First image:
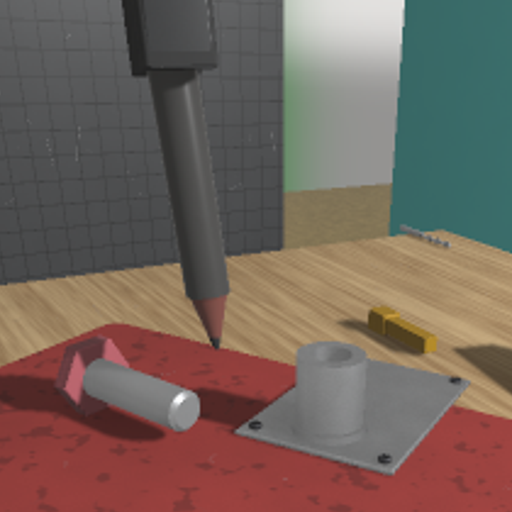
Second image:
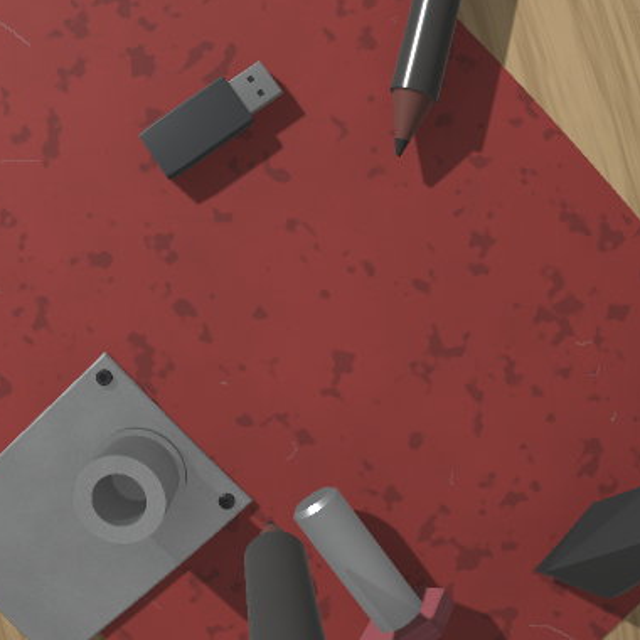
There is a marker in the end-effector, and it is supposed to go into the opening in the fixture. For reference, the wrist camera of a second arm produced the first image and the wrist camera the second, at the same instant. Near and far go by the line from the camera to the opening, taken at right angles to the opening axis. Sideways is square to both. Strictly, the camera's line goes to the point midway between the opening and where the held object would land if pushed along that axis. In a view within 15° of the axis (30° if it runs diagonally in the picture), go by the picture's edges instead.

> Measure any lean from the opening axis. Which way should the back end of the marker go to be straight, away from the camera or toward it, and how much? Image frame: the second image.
Toward the camera, 5.8 degrees.
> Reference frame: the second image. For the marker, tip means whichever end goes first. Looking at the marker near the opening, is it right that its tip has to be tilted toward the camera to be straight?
No
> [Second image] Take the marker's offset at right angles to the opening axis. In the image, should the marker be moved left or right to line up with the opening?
Left
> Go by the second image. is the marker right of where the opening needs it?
yes
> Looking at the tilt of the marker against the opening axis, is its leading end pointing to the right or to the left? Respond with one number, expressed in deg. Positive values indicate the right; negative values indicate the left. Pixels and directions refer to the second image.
-7.2
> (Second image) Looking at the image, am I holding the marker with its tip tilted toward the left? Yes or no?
Yes
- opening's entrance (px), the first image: (331, 354)
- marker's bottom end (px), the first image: (217, 349)
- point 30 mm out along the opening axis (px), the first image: (334, 271)
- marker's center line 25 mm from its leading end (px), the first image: (205, 276)
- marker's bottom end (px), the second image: (270, 523)
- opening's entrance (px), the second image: (118, 500)
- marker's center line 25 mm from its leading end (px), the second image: (277, 569)
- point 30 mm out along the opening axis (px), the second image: (92, 535)
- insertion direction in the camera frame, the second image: [0.04, 0.14, 0.99]
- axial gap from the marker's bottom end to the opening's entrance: 4.1 mm
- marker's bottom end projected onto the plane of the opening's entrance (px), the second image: (270, 518)
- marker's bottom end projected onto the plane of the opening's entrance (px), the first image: (217, 360)
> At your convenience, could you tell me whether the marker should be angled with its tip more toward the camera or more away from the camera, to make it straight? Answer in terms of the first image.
Away
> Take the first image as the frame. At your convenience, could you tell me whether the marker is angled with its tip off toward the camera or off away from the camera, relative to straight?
Toward
